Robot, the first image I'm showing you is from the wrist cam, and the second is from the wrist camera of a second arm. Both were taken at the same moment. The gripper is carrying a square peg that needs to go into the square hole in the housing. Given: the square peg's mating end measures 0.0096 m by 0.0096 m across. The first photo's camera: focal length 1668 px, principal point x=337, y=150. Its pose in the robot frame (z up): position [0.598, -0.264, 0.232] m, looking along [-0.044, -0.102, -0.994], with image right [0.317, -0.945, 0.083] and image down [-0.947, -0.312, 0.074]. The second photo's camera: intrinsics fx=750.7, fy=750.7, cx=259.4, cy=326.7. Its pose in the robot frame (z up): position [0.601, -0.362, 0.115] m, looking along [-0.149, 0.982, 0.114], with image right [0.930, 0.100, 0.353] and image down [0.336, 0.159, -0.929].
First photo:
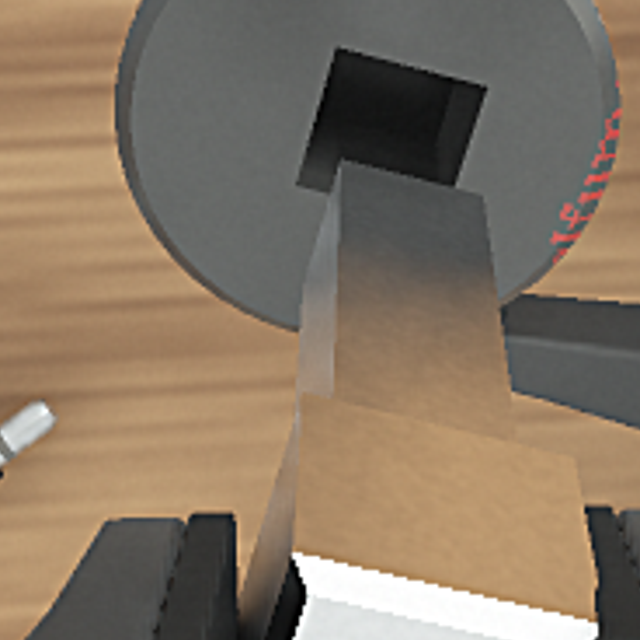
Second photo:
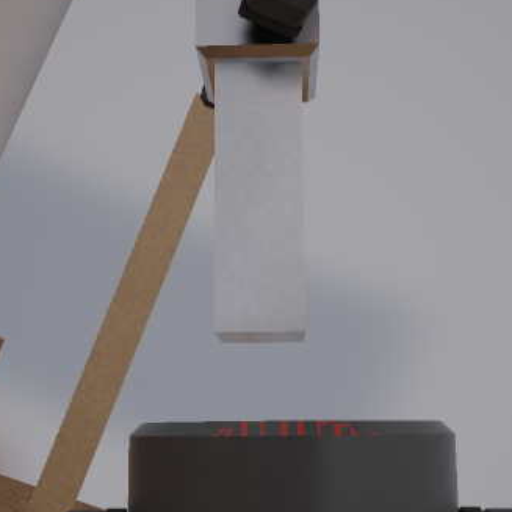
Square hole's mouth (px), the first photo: x=390, y=136
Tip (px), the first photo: x=392, y=240
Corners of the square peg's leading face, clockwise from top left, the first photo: x=341, y=158, x=483, y=195, x=440, y=319, x=303, y=284
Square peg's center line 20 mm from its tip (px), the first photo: x=396, y=410
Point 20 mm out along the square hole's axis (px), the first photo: x=395, y=275
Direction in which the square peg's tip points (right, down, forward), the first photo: [0.02, -0.42, 0.91]
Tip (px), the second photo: x=261, y=337
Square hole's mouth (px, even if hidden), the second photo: x=291, y=422
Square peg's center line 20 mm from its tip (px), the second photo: x=260, y=164
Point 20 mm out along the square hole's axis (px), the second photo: x=288, y=245
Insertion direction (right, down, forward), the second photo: [0.01, 0.99, -0.14]
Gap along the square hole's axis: 9.3 mm
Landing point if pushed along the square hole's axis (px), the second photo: x=262, y=422
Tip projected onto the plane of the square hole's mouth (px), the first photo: x=390, y=179

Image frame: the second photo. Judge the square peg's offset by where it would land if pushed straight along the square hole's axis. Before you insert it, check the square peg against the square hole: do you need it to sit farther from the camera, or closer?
Farther

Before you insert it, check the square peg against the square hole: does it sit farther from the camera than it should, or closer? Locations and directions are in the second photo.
Closer

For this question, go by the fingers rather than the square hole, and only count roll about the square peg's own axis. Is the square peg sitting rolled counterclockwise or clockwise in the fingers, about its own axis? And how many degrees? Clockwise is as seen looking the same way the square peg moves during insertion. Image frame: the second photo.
Clockwise, 17 deg

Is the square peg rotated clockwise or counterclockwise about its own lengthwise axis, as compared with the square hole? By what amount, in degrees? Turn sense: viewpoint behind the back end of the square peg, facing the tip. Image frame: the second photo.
0 deg

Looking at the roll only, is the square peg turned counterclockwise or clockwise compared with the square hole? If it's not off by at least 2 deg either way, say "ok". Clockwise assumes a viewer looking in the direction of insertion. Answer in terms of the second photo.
ok

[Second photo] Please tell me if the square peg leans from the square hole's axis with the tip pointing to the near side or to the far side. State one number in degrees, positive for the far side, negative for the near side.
0

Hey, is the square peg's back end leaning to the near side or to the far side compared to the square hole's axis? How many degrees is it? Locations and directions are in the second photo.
0 deg
